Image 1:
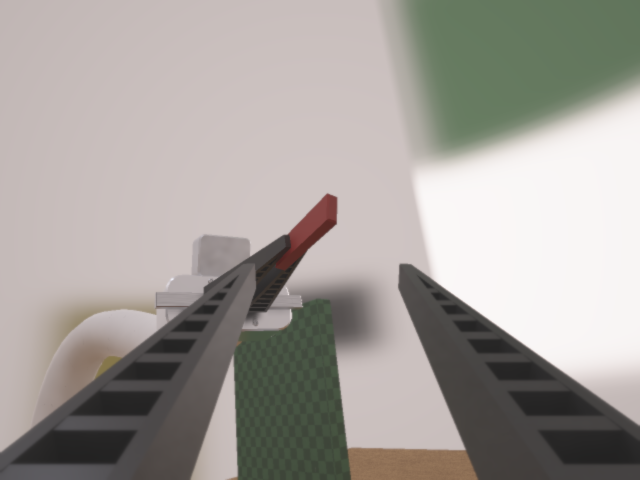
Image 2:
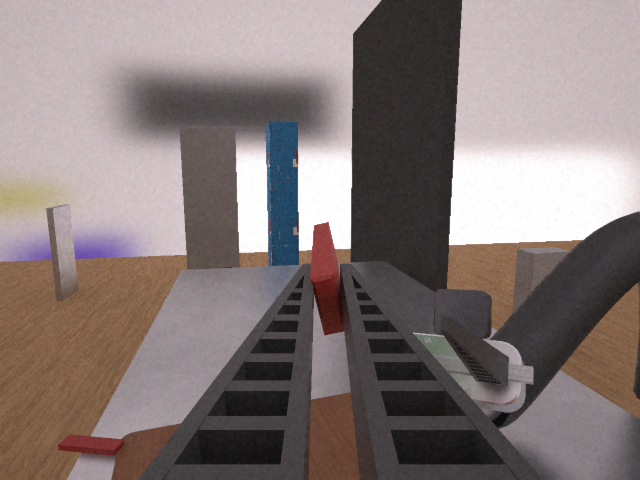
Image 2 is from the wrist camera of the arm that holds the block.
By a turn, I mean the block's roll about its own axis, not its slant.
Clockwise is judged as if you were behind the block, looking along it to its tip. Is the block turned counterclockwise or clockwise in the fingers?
Counterclockwise
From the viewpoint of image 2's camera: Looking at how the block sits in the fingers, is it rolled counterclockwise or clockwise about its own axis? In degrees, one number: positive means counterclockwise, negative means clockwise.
+13
